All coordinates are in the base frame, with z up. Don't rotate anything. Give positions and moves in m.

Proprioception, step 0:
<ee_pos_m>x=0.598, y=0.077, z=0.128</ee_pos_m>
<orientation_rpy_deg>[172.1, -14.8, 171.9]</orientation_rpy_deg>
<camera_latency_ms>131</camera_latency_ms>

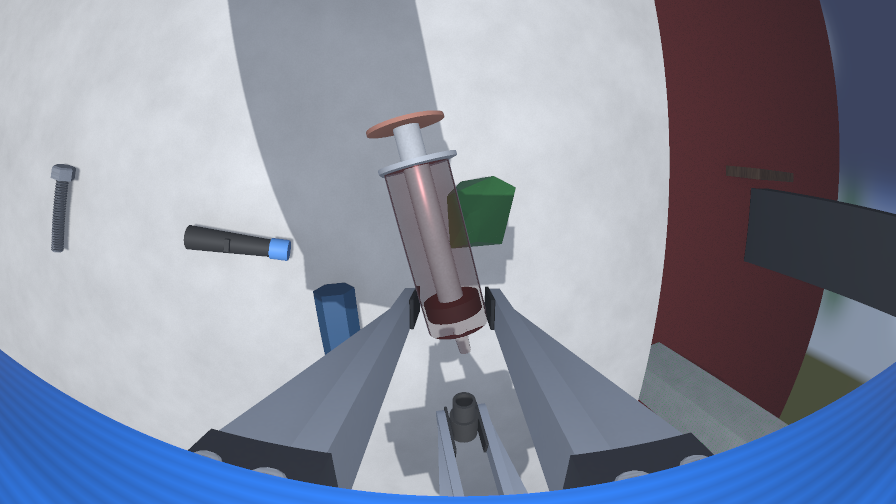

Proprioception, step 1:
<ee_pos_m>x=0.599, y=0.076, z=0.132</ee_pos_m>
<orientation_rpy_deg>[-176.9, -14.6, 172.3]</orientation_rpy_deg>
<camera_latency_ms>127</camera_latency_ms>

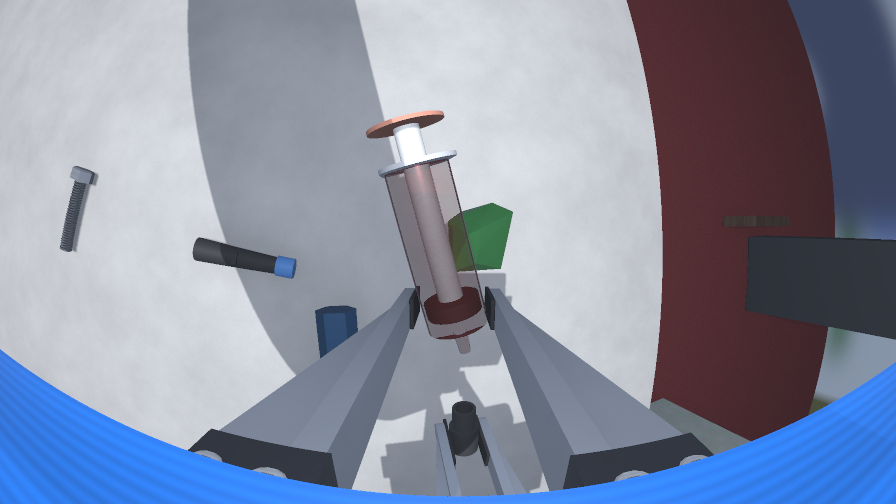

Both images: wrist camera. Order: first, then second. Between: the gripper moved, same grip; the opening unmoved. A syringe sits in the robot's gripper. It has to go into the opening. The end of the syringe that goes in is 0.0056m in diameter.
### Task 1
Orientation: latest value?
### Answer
[-176.9, -14.6, 172.3]

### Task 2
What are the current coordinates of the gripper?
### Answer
x=0.599, y=0.076, z=0.132

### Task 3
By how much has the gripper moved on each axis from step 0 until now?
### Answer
x=0.001, y=-0.001, z=0.004
